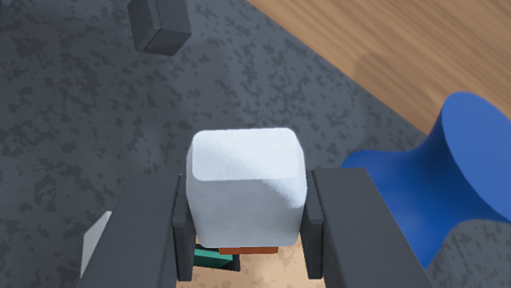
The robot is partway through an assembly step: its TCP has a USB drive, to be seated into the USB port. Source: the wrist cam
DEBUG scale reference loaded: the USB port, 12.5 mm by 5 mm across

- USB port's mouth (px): (215, 257)
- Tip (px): (248, 243)
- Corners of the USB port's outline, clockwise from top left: (189, 242), (239, 249), (240, 272), (190, 265)
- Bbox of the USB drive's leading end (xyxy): [219, 232, 278, 255]
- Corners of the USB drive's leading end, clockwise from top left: (219, 234), (276, 232), (278, 254), (219, 255)
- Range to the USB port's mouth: 12.2 cm
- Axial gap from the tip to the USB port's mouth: 9.6 mm
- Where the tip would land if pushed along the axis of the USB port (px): (224, 257)

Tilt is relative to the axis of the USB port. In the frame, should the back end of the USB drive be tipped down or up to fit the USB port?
down

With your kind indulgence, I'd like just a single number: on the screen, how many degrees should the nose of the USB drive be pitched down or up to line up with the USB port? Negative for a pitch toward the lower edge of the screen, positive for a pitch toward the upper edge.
+17°

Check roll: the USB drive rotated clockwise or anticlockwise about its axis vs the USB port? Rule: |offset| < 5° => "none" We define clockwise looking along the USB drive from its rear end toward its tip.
none

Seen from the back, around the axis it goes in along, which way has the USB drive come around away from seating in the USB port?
Clockwise

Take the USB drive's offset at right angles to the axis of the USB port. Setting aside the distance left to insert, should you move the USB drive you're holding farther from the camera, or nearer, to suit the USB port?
Nearer

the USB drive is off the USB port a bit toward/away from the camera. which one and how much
away, 2.0 mm

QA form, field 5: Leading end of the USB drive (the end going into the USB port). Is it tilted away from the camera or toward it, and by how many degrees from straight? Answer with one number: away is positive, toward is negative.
29°
